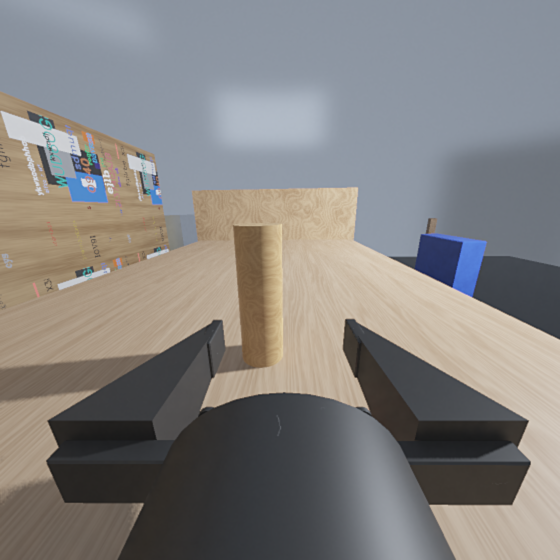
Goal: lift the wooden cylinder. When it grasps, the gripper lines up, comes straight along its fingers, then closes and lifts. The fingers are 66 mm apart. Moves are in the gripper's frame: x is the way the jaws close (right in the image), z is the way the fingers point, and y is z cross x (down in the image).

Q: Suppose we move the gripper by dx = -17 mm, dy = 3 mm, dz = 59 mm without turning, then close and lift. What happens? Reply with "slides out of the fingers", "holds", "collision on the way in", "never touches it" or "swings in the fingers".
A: holds

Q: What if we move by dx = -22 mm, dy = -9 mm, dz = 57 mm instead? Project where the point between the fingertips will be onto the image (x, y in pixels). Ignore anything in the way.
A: (255, 285)

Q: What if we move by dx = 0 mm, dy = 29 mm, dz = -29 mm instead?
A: (284, 422)
